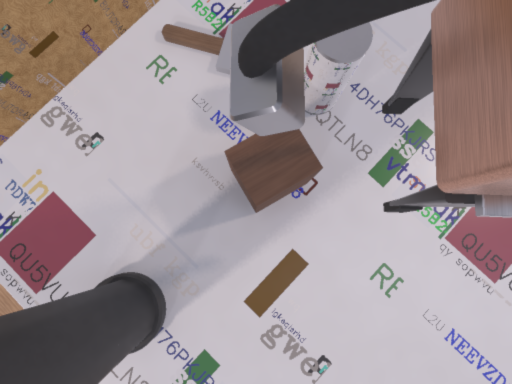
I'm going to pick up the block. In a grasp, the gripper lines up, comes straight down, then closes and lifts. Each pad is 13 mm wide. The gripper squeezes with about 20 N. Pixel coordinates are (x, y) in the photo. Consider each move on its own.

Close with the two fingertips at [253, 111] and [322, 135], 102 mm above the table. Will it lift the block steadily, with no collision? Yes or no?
No

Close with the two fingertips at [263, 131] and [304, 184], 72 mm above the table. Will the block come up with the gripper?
Yes

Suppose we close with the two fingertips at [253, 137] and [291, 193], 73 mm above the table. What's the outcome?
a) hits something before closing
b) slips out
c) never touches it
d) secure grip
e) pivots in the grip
d
